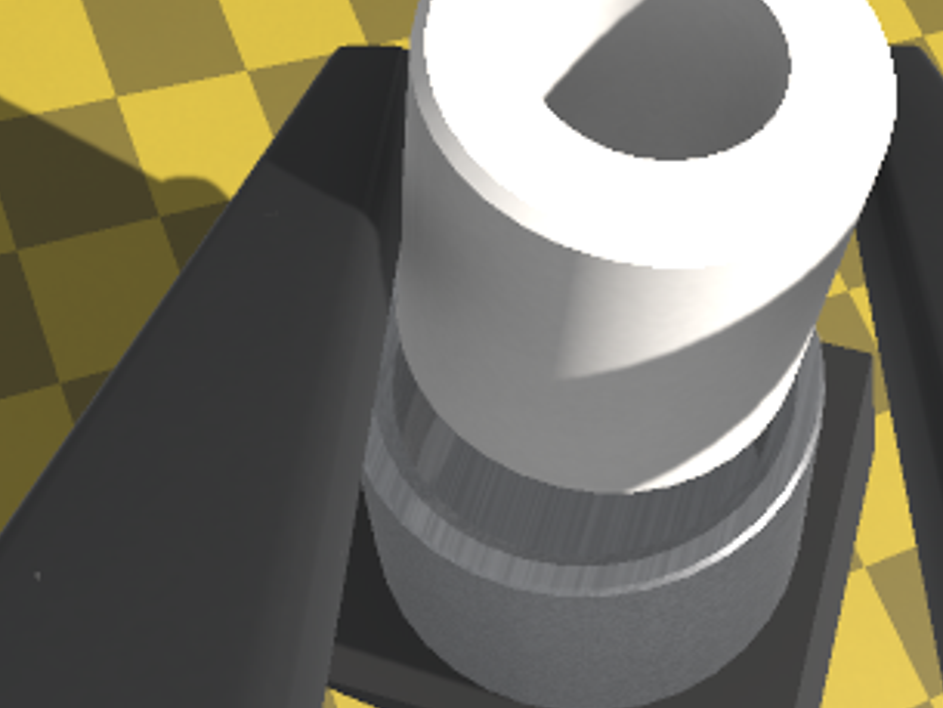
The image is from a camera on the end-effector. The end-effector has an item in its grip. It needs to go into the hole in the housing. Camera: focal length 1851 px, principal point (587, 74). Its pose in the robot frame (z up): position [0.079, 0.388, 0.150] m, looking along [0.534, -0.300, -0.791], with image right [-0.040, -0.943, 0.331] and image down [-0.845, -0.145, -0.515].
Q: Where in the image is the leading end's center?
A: (600, 304)
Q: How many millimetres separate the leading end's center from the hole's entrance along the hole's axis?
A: 12 mm
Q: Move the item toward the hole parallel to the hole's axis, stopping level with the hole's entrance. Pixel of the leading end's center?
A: (601, 386)
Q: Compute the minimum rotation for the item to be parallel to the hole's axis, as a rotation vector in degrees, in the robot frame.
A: [-7, 1, 0]
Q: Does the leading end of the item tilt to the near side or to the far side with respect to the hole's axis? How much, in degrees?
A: far side, 1 degree
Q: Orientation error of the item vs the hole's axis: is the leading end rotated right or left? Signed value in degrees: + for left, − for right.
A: +7
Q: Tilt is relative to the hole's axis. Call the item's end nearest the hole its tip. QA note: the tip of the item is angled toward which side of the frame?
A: Left
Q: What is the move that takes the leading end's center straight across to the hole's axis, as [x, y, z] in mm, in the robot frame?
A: [1.8, 1.1, -0.6]
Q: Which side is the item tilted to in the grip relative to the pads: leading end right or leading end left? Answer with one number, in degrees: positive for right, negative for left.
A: -7
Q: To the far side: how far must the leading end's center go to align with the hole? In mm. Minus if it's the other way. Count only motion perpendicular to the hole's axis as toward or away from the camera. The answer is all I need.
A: +2
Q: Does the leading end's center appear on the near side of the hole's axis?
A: yes
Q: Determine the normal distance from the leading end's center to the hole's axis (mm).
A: 2 mm
